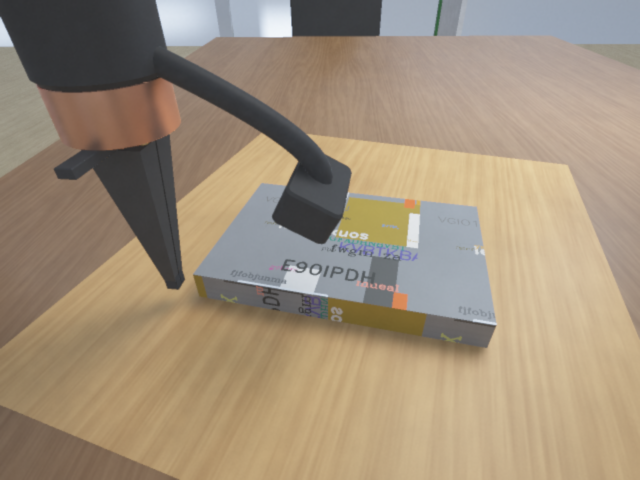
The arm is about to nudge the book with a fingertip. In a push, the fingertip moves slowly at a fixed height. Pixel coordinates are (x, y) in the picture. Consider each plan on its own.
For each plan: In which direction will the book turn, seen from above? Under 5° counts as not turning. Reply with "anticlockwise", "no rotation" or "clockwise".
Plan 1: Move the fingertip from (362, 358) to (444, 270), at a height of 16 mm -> anticlockwise
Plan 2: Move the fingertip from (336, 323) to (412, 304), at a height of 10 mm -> anticlockwise
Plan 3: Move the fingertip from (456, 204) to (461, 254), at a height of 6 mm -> clockwise
